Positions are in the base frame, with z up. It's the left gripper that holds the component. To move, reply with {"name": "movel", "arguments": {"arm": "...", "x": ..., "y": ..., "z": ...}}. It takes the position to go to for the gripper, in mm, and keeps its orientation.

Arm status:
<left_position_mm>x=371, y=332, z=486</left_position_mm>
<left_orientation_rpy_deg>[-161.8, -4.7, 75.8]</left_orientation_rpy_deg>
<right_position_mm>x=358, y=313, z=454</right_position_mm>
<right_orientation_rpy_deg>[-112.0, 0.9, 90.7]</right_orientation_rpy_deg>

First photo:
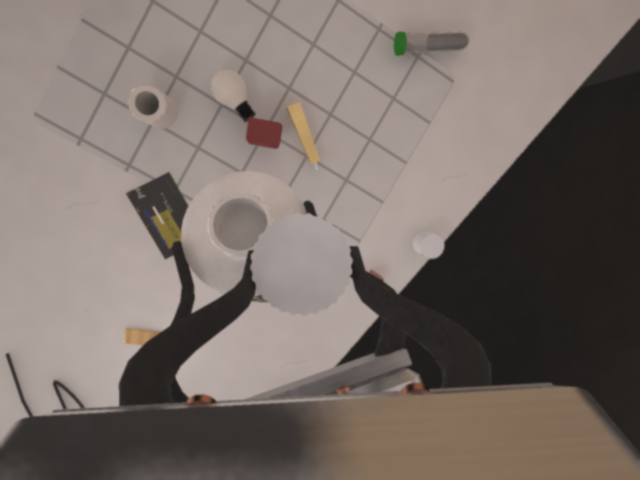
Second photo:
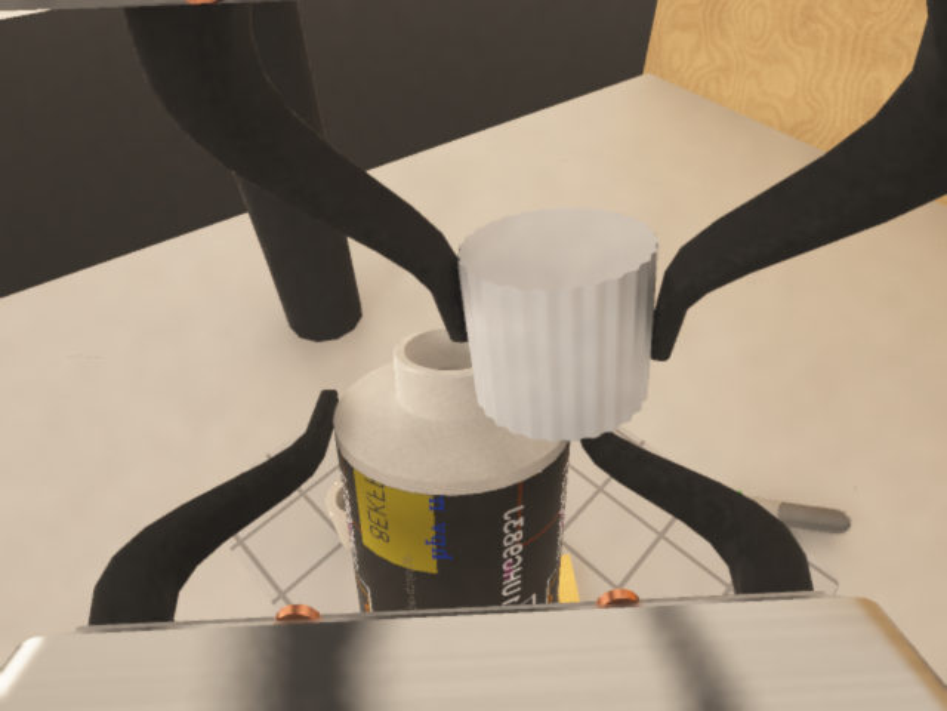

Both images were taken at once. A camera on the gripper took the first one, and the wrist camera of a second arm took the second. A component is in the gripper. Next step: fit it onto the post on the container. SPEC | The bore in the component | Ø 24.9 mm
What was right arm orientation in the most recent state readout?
[-112.0, 0.9, 90.7]
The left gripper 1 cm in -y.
{"name": "movel", "arguments": {"arm": "left", "x": 371, "y": 322, "z": 486}}
